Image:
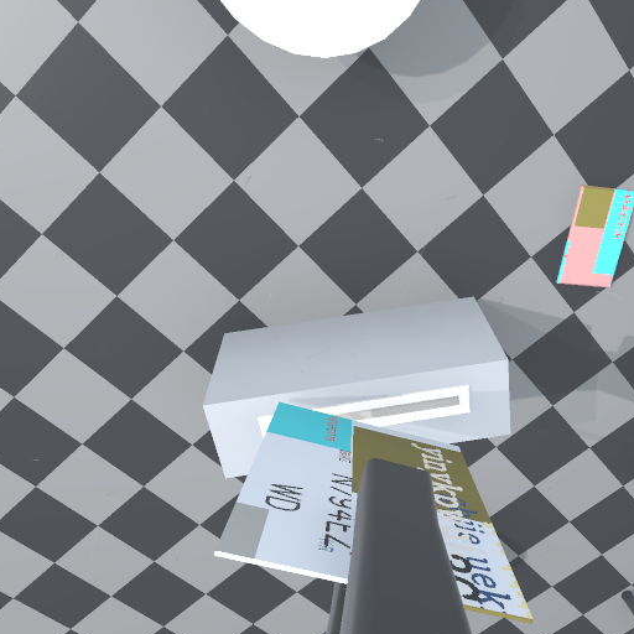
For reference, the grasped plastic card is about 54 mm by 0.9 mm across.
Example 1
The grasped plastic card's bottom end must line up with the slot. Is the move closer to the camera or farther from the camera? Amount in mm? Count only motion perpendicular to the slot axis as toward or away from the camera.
Closer, 0.6 mm

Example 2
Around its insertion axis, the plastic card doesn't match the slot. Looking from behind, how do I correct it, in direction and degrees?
Counter-clockwise by 23.5°

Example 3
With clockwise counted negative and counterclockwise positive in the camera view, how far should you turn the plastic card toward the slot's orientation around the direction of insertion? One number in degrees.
+23.5°

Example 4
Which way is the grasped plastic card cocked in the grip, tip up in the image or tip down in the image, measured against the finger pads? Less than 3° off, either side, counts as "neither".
Down

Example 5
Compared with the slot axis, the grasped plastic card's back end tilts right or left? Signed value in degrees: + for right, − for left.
-1.3

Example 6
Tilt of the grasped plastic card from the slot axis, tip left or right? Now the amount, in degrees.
Right, 1.3°

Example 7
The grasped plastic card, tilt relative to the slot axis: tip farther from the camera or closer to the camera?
Farther
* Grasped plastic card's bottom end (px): (370, 425)
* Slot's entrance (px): (366, 416)
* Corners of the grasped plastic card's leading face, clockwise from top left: (283, 402), (454, 445), (453, 447), (283, 405)
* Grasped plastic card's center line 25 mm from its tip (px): (371, 456)
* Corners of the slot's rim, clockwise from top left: (271, 426), (459, 397), (459, 406), (273, 434)
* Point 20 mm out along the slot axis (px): (370, 455)
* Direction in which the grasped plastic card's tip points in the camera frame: [-0.06, -0.26, 0.96]
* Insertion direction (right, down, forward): [-0.10, -0.50, 0.86]
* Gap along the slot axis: 4.6 mm
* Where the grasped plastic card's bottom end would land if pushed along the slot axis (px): (369, 417)
